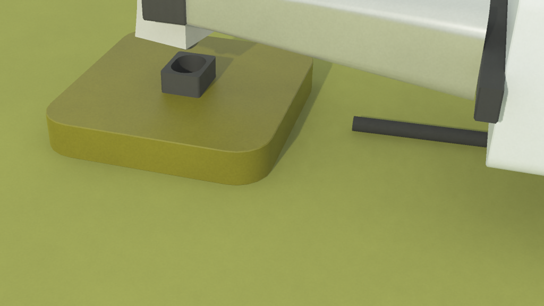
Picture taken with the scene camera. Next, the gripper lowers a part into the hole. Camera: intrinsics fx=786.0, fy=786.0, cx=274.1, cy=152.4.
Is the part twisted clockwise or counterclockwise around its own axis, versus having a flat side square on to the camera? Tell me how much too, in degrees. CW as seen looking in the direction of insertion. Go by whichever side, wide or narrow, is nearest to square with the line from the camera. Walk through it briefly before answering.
Across its tip, its midline runs from (181, 43) to (193, 47)
Square to the camera, that would run from (180, 45) to (195, 45)
So it's rolled about 34° clockwise
Answer: clockwise, 34°

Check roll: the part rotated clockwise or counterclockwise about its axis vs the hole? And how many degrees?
clockwise, 13°

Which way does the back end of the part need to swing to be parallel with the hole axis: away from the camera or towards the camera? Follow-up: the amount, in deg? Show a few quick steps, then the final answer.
If it were straight, the part would be seen about 66° from end-on
It's seen about 66° from end-on
Its back end leans 66 - 66 = 0°
Answer: 0°

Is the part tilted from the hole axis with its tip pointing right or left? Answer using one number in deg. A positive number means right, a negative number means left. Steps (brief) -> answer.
Tip at (187, 45)
10 mm back along its center line: (186, 18)
If it were straight, that would be at (186, 18)
The difference has a component of 0.0 px left
At about 2.92 px/mm, that's 0.0 / 2.92 = 0.0 mm
Its back end leans asin(0.0 / 10) = 0° that way
Answer: 0

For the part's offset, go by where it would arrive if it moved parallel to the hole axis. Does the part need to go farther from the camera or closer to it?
Closer to the camera, by 1.4 mm.

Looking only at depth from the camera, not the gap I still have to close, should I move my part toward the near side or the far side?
Toward the near side.

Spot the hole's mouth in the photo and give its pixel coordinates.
(188, 63)

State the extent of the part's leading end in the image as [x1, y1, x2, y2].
[178, 41, 196, 49]

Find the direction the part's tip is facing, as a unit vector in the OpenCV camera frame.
[-0.03, 0.85, 0.52]

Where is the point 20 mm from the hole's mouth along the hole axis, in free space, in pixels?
(186, 10)

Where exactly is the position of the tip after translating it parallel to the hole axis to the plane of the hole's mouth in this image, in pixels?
(188, 62)
